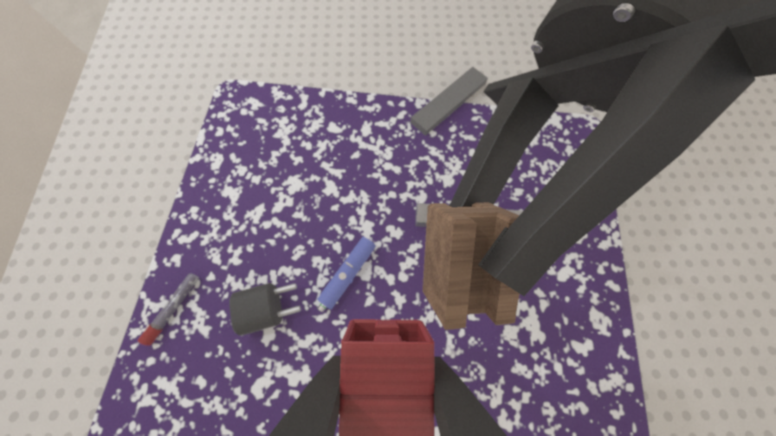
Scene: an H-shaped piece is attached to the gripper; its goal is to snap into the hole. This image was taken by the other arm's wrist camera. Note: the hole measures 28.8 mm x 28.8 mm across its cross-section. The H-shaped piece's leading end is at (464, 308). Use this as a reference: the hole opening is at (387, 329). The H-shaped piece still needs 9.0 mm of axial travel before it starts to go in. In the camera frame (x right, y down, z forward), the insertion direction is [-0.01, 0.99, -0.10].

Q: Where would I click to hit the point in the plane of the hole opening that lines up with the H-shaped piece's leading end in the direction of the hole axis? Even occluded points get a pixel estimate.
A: (464, 330)

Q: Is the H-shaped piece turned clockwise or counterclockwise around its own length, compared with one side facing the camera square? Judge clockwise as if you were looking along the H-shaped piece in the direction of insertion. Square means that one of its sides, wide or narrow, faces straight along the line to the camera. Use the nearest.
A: counterclockwise

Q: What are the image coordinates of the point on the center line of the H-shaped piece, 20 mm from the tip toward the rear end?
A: (468, 263)

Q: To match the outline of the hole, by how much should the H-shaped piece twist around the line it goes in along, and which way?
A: Clockwise, 9.3°.

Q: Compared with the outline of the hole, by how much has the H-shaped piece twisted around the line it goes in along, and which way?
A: Anticlockwise, 9.3°.

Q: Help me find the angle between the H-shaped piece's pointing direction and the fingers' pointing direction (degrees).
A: 33.6

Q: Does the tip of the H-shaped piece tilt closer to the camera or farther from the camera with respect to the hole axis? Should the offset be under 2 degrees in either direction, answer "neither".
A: farther

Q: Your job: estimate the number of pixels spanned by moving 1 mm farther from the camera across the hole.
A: 0.7

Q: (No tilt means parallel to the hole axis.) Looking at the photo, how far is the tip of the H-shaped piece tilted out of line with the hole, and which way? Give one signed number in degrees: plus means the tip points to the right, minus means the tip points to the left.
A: -3.2°

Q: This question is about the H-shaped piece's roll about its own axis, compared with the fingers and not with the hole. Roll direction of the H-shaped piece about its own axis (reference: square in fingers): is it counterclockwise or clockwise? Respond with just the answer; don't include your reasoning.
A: clockwise

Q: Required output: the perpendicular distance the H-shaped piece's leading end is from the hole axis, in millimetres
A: 31.4
